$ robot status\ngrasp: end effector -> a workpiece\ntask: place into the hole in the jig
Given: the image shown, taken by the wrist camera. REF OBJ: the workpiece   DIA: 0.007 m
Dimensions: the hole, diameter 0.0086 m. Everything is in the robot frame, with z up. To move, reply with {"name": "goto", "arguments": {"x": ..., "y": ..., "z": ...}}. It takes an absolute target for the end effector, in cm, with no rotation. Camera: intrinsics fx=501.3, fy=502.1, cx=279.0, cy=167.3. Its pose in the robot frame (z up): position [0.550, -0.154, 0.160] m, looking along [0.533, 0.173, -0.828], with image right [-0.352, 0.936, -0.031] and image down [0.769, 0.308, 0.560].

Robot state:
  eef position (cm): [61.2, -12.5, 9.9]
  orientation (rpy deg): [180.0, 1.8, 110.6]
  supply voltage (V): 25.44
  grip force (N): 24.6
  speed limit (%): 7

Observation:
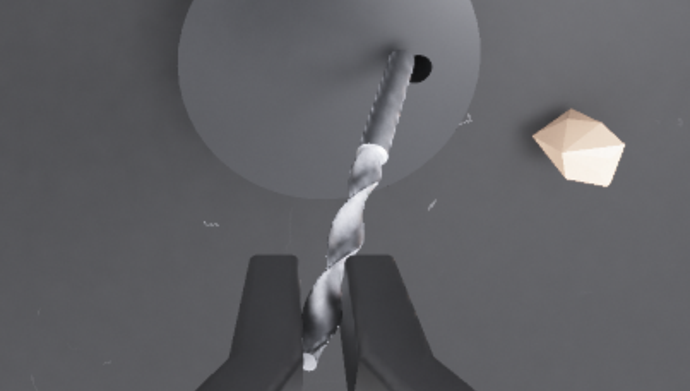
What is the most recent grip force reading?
24.6 N
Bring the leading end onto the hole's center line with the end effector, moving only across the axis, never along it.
{"name": "goto", "arguments": {"x": 61.4, "y": -11.9, "z": 9.9}}
